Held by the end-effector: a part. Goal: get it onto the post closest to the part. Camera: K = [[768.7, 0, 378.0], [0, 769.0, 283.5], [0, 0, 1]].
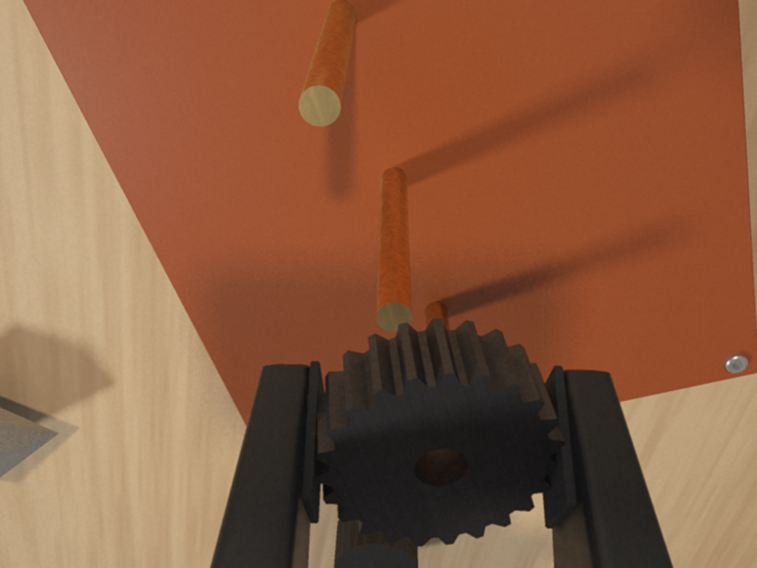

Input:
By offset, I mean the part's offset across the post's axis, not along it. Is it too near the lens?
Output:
Yes
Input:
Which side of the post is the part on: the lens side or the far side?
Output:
the lens side
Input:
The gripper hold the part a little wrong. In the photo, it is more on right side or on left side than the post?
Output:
Right side
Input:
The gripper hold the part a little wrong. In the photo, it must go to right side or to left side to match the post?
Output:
Left side
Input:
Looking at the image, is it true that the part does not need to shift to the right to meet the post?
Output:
Yes
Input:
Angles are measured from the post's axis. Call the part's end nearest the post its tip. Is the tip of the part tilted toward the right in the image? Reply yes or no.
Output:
no
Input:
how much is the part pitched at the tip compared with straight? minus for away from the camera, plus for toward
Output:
+3.2°
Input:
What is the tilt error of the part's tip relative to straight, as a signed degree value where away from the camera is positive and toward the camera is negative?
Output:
-3.2°
